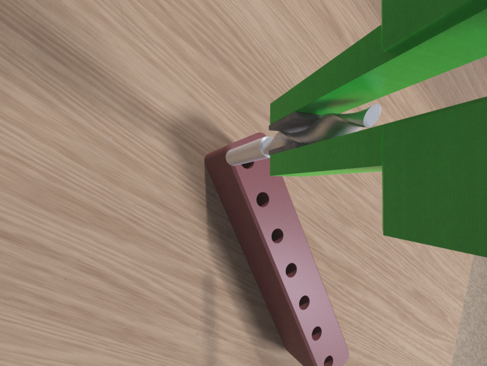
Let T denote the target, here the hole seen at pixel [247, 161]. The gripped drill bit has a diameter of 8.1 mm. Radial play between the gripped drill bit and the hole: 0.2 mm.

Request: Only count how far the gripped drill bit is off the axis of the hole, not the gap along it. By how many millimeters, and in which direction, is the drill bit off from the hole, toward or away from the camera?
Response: 12 mm toward the camera

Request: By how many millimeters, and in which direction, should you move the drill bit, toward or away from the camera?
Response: 12 mm away from the camera

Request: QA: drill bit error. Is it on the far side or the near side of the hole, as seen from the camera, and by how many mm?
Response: Near side, 12 mm

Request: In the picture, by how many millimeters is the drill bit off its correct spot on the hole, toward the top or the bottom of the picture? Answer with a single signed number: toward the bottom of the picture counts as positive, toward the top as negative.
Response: -4 mm

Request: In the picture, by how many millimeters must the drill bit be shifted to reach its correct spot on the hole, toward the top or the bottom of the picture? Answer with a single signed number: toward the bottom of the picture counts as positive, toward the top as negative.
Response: +4 mm

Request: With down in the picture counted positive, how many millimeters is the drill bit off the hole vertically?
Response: -4 mm
